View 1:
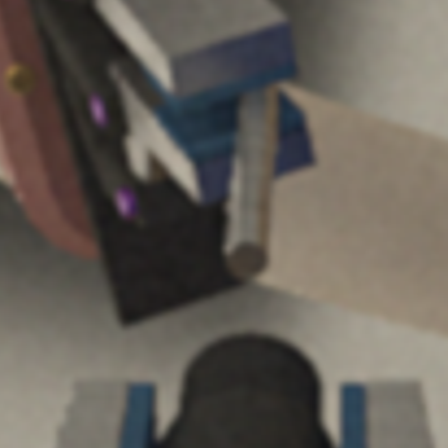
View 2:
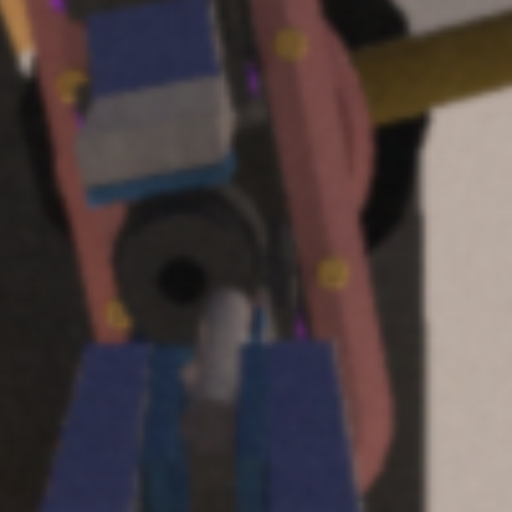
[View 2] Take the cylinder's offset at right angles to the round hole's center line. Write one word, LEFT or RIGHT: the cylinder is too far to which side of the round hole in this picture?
RIGHT
